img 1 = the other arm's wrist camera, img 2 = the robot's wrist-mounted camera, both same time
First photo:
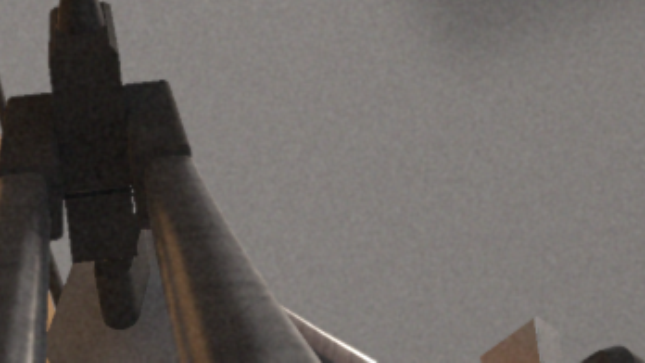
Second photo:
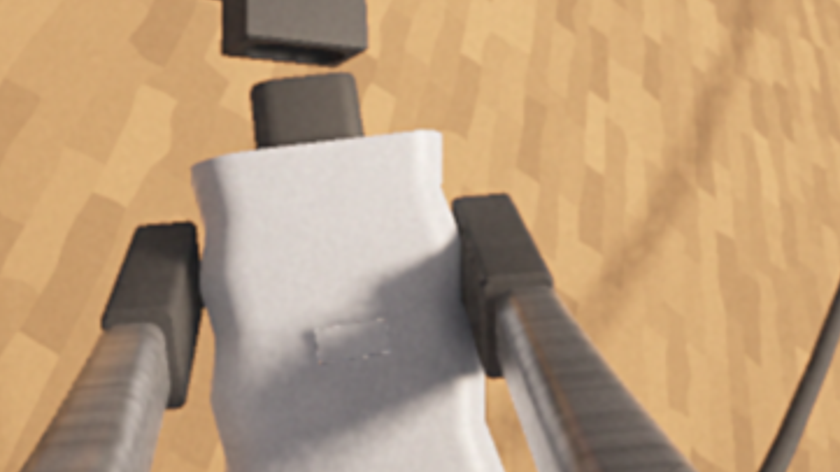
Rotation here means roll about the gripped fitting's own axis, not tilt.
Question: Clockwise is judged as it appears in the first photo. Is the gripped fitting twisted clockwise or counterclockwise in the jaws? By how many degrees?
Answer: Counterclockwise, 9 degrees
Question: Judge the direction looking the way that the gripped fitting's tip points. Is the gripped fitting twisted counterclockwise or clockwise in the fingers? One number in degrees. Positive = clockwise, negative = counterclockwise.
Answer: 9
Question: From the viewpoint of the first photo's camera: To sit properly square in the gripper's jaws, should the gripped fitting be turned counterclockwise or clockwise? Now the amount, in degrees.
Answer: Clockwise, 9 degrees
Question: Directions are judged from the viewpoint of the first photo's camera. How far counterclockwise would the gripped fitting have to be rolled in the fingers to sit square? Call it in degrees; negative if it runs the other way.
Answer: -9
